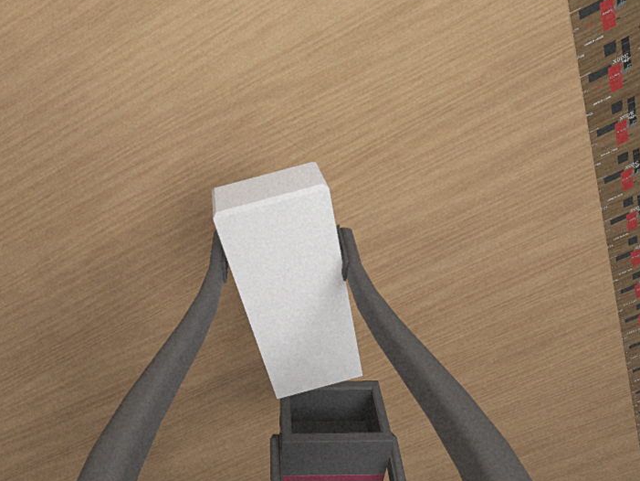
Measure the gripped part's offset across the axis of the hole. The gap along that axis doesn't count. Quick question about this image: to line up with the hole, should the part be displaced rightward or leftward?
It should be displaced rightward.
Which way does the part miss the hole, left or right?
left
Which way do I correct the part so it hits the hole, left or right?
right
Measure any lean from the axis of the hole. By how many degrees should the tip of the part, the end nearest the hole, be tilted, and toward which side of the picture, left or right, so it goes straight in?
12° to the left
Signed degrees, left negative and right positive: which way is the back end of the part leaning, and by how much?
-12°
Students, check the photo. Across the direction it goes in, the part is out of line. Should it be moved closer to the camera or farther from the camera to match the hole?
Closer
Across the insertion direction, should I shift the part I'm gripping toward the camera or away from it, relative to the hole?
I should shift it toward the camera.
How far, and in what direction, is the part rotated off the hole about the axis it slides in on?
7 degrees counterclockwise
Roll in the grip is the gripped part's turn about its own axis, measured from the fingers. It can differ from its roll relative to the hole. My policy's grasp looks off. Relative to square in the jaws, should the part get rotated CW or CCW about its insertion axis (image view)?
CW
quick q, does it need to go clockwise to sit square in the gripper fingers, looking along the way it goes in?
yes
